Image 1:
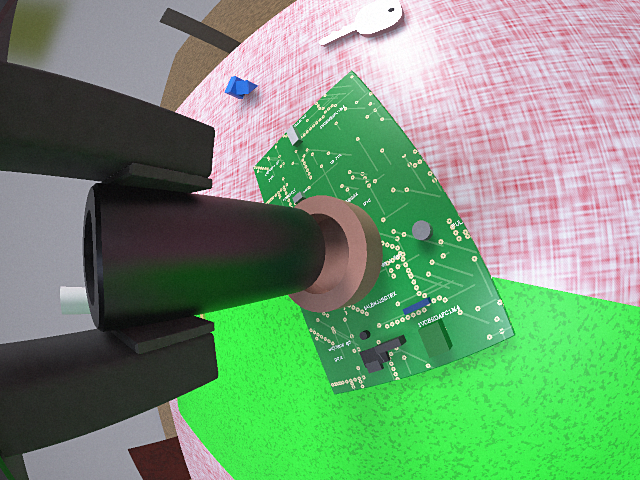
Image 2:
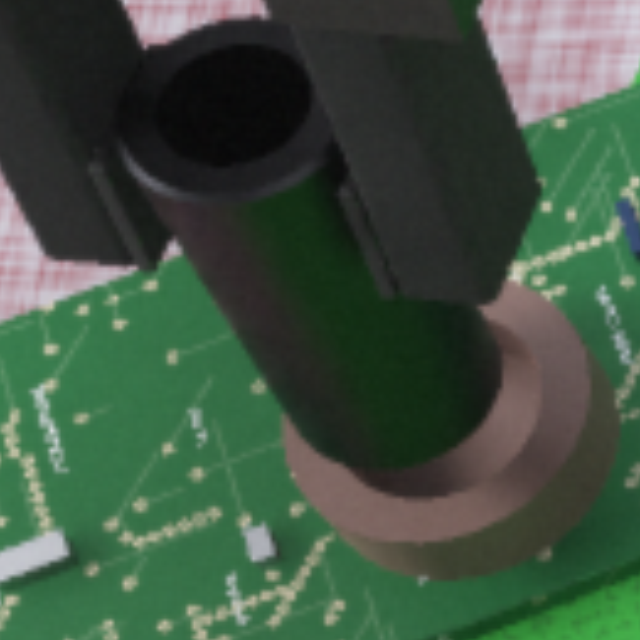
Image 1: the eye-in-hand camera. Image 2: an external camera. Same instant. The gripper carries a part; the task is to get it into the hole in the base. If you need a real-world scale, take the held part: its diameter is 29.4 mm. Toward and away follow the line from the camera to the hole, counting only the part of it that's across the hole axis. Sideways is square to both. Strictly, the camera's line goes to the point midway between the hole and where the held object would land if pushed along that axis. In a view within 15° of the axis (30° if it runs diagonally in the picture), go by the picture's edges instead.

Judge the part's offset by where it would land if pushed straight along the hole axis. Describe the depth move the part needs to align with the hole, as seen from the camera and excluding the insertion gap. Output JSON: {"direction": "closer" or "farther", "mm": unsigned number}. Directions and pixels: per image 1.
{"direction": "closer", "mm": 2.2}
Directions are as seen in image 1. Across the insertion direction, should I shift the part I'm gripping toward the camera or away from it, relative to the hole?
I should shift it toward the camera.
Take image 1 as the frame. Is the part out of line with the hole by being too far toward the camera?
No
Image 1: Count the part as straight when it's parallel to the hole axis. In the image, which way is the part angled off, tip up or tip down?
Tip up
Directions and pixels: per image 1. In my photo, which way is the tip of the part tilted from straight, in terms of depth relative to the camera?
Away from the camera
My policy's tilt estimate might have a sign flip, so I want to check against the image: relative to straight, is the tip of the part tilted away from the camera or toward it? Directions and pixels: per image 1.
The tip is tilted away from the camera.
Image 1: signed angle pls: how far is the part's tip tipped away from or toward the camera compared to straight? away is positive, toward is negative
+5°
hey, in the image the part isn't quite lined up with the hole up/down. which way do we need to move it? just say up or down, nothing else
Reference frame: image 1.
down
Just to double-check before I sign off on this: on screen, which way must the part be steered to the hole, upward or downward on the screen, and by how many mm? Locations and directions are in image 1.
Downward, 0.9 mm
